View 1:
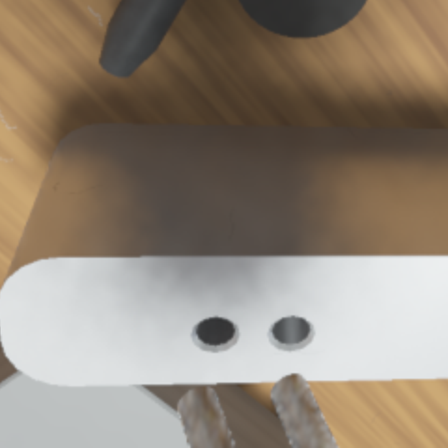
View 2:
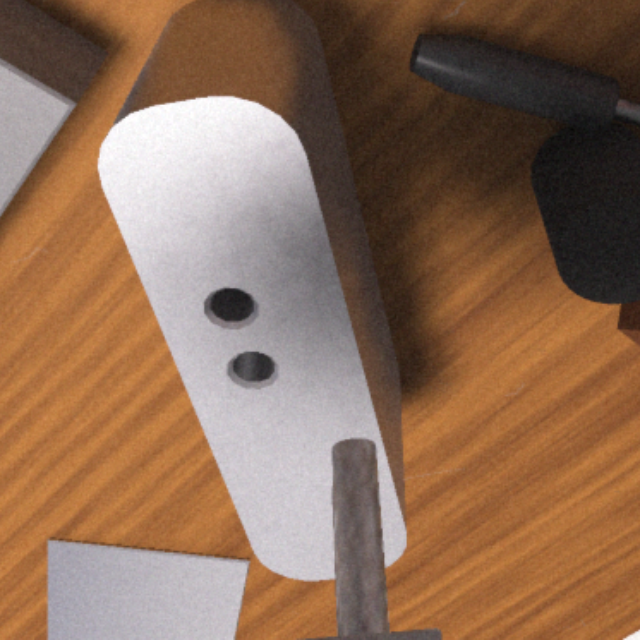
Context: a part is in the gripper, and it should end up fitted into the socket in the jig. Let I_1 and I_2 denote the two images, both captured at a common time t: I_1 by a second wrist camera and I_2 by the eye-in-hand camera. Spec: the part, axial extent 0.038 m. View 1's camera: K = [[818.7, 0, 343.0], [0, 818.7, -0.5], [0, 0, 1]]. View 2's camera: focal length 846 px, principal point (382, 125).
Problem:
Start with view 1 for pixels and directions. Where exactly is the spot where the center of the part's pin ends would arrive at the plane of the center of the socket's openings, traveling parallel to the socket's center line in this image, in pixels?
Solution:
(246, 251)
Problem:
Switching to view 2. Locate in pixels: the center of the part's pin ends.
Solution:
(352, 467)
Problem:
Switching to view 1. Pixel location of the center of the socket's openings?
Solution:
(253, 334)
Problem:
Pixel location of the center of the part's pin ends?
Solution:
(243, 394)
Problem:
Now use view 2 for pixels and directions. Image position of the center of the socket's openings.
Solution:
(242, 340)
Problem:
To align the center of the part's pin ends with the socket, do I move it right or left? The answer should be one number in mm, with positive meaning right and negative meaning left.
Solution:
-15
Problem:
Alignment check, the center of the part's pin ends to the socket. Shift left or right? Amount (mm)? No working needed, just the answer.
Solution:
15 mm left
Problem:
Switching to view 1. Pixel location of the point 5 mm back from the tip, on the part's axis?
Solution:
(257, 428)
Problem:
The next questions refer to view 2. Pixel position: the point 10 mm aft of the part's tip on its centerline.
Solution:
(358, 563)
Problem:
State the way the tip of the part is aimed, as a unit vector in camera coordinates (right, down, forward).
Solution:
[-0.08, -0.74, 0.66]
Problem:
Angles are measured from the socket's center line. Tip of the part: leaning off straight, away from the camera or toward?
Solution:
Toward
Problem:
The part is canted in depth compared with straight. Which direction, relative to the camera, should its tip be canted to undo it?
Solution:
Away from the camera
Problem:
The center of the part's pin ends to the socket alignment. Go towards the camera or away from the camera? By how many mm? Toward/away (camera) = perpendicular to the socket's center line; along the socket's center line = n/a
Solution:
7 mm away
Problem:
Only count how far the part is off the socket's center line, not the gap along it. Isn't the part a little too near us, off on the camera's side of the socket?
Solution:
Yes
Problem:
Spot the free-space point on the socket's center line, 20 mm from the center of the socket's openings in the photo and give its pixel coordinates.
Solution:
(221, 458)
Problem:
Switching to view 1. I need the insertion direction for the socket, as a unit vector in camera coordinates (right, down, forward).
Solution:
[-0.10, -0.41, 0.91]
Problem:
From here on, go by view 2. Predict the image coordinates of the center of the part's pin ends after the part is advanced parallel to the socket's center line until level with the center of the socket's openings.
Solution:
(355, 314)
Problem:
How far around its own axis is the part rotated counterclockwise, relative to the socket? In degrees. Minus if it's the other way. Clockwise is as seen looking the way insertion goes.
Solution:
-11.9
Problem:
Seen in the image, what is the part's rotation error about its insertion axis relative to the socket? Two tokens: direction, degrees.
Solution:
clockwise 11.9
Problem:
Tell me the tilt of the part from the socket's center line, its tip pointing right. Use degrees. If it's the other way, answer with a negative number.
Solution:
-5.9
